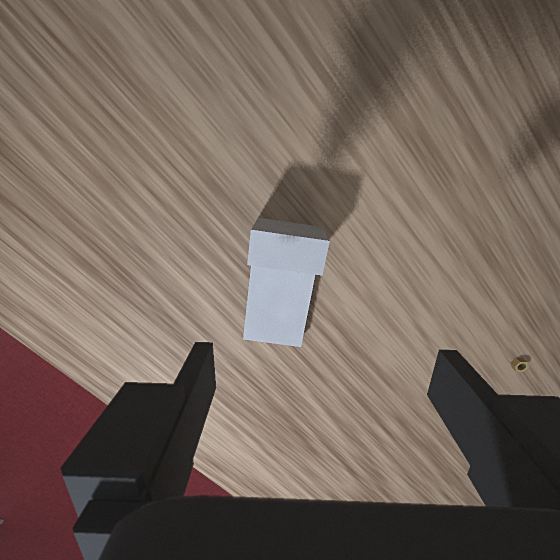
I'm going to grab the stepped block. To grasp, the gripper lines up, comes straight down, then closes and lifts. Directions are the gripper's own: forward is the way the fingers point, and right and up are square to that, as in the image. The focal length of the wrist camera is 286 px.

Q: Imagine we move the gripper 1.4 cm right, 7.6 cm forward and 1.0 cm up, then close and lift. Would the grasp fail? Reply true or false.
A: true

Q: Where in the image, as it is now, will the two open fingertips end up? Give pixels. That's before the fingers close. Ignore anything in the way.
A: [263, 276] and [400, 279]

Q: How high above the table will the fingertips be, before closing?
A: 2.3 cm

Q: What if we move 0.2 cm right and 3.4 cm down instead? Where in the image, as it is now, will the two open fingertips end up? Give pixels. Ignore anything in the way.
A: [223, 426] and [418, 433]

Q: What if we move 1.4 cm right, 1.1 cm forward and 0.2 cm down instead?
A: [252, 353] and [451, 360]

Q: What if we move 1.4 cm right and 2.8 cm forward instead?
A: [257, 329] and [434, 334]

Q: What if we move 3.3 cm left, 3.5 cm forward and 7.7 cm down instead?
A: [183, 429] and [324, 434]

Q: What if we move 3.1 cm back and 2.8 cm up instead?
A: [182, 353] and [507, 363]

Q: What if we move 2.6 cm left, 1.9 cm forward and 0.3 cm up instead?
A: [169, 331] and [357, 337]

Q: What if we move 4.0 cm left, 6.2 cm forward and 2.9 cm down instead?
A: [178, 337] and [313, 341]
